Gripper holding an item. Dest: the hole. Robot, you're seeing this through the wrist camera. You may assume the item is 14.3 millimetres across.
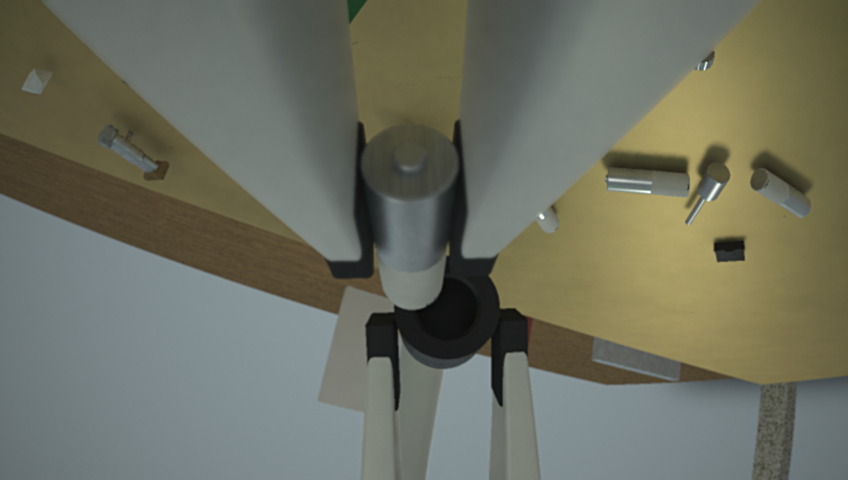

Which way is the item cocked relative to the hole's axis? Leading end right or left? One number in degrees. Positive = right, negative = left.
-0.9

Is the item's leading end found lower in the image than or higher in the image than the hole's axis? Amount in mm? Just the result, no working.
Higher, 3.7 mm

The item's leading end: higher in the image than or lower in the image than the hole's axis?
Higher

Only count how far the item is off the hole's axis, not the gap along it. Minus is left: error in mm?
-8.8 mm

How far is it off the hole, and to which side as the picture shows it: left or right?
8.8 mm to the left

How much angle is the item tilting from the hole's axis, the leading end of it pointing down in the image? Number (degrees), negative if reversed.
5.8

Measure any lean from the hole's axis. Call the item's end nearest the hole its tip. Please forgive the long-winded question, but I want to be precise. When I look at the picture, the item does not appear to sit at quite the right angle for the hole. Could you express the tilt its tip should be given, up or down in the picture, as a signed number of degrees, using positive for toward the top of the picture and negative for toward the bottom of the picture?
+5.8°

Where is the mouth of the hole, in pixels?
(447, 306)

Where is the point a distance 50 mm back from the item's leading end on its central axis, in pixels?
(409, 159)

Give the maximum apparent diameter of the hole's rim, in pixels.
62 px

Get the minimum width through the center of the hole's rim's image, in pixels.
60 px

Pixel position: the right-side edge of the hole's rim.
(478, 306)

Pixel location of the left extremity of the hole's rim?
(416, 306)

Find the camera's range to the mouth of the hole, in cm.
12.6 cm

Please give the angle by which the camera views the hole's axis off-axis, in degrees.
12.1°

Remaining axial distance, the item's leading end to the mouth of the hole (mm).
Can't tell exactly from nearly end-on: about 4 to 18 mm. A look from the side would settle it.

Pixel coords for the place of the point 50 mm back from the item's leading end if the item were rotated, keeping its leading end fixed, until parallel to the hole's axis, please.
(403, 190)

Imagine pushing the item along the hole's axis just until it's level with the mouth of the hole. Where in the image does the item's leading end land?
(413, 292)

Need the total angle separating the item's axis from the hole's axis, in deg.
5.9°
